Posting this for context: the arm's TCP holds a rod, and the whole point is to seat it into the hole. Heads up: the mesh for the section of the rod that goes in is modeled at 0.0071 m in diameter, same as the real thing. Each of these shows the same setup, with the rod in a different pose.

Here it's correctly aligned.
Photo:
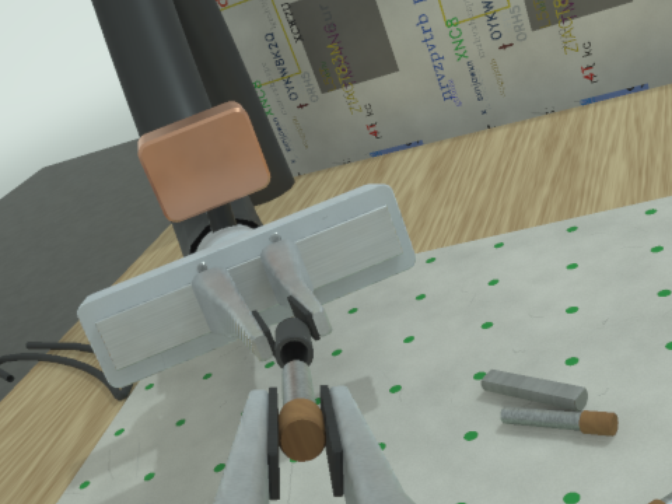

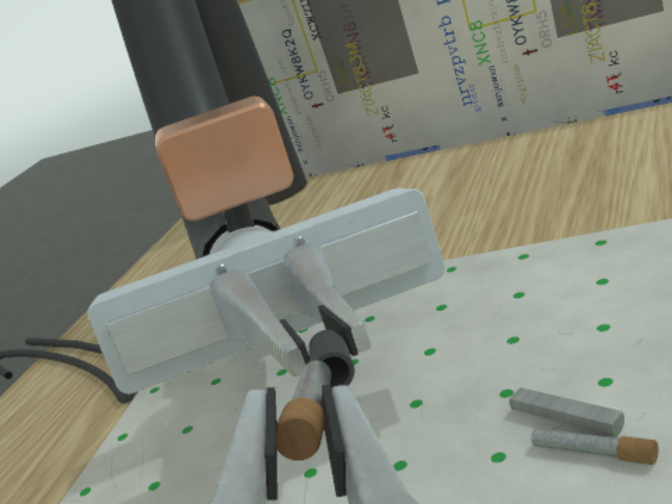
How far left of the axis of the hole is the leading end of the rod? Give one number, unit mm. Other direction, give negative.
4

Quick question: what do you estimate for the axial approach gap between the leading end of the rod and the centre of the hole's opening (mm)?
1 mm

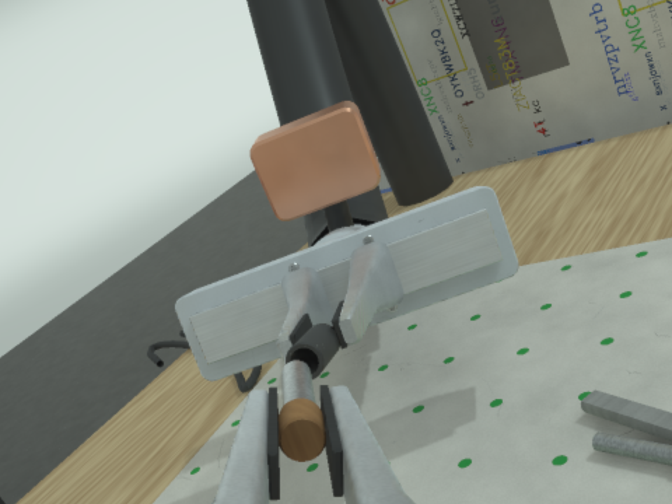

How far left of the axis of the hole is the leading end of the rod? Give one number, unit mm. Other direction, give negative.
-1

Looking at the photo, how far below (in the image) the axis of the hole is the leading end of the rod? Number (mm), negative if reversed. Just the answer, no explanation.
-1

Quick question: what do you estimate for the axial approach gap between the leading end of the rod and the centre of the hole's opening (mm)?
14 mm

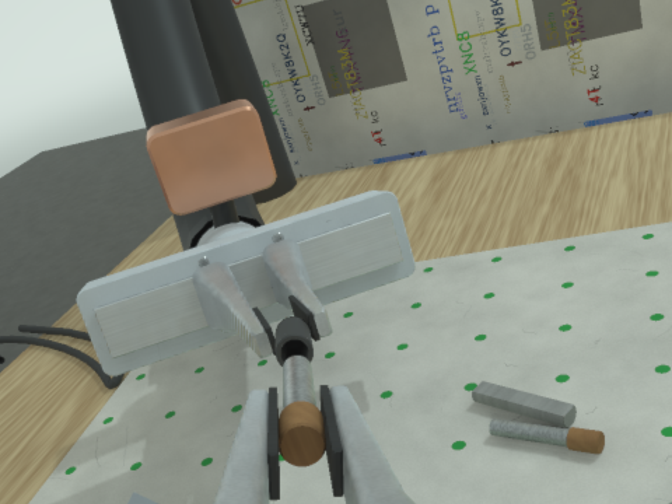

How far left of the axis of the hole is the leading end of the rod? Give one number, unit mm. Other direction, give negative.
0

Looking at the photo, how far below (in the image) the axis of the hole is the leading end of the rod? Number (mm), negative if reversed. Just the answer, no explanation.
-2

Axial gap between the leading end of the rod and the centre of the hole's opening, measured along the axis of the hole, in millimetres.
Unclear when looking along the axis: about 18 to 41 mm. A side view would help.

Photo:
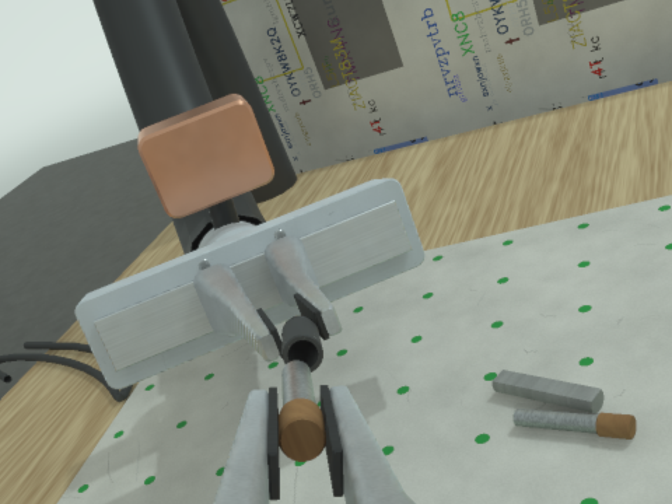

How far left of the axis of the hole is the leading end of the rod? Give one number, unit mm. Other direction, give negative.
2

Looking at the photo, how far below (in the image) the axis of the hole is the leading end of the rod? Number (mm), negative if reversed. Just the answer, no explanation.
3

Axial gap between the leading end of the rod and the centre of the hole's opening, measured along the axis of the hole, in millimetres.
Unclear when looking along the axis: about 4 to 25 mm. A side view would help.

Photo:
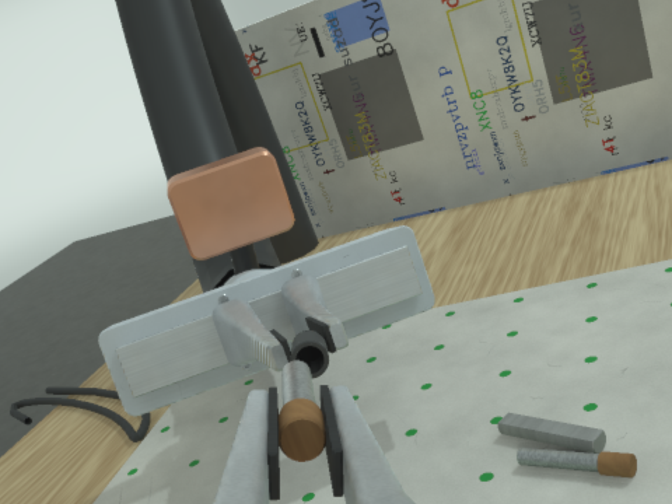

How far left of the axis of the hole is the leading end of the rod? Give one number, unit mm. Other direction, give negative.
4

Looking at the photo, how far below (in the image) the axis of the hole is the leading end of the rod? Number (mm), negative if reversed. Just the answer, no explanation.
0

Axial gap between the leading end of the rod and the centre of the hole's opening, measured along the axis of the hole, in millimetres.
Unclear when looking along the axis: about 15 to 38 mm. A side view would help.
